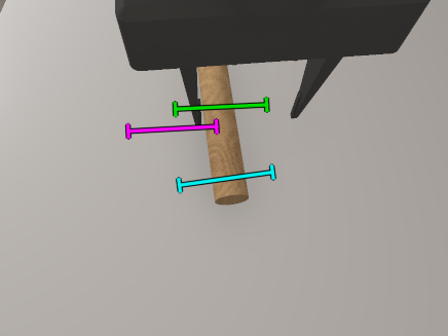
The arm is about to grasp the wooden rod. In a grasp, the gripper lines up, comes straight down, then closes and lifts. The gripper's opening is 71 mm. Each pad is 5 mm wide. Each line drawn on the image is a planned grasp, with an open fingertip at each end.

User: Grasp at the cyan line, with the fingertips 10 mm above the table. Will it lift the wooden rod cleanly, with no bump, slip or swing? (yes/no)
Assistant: yes
